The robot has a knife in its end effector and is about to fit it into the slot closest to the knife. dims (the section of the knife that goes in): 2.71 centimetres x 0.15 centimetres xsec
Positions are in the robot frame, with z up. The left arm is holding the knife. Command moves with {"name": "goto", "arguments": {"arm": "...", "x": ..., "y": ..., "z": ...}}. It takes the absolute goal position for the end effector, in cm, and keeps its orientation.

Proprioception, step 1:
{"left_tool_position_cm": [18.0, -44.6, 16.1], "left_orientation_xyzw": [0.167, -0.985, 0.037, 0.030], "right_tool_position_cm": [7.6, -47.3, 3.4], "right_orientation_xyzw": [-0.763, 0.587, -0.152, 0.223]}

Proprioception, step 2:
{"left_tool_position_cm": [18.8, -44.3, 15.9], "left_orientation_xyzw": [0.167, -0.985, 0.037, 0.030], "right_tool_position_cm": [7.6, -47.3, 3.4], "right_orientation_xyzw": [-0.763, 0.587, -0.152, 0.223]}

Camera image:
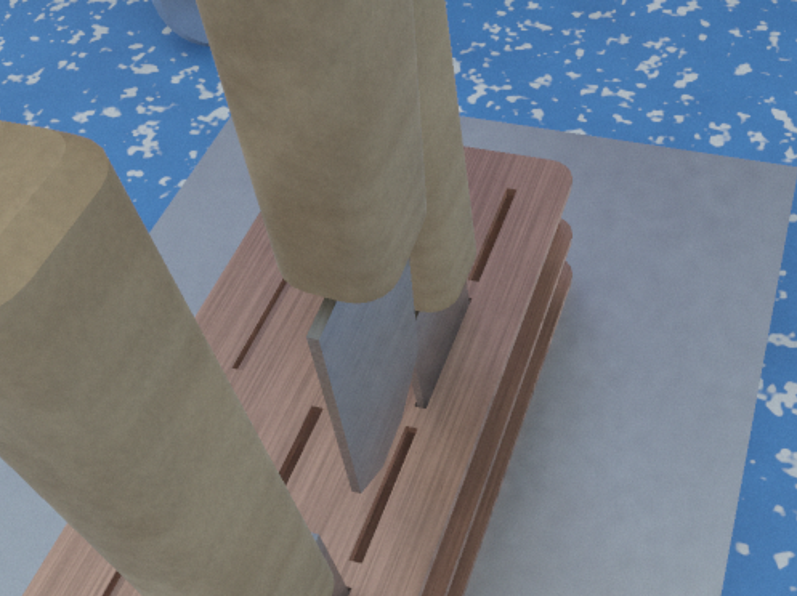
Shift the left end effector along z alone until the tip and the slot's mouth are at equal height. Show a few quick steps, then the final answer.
Now at [18.8, -44.3, 15.9]
Move by [0.0, 0.0, -1.1]
x: 18.8 + 0.0 = 18.8
y: -44.3 + 0.0 = -44.3
z: 15.9 - 1.1 = 14.8
=> {"name": "goto", "arguments": {"arm": "left", "x": 18.8, "y": -44.3, "z": 14.8}}
